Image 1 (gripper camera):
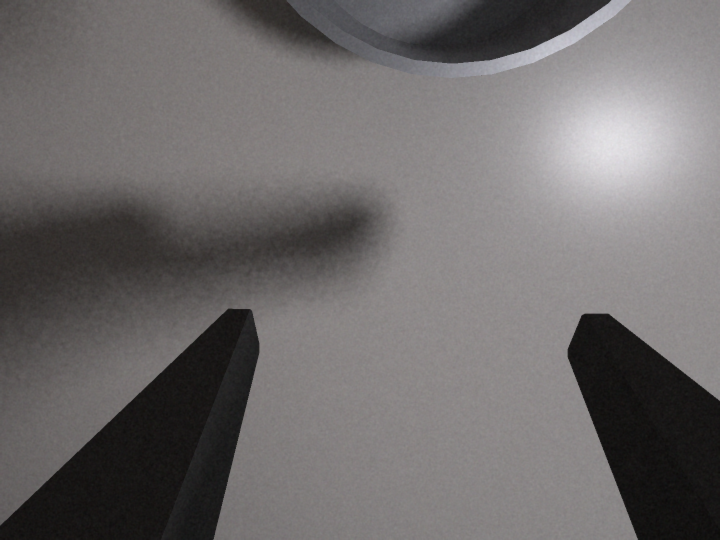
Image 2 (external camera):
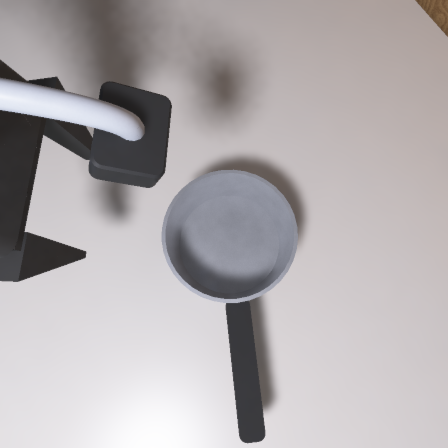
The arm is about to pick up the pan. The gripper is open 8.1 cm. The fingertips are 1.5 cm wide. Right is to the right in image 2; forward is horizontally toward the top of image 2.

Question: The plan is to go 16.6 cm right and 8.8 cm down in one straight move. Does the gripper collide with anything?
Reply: Yes
